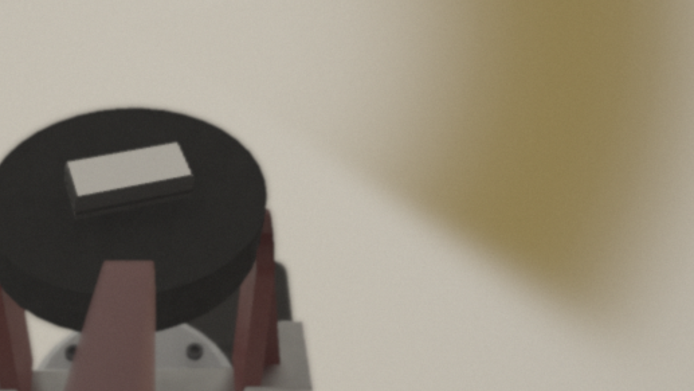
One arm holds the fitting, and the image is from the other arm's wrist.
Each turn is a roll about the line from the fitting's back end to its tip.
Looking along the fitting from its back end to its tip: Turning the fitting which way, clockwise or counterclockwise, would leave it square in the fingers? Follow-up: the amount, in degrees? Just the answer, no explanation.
counterclockwise, 16.4°
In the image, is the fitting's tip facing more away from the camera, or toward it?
toward
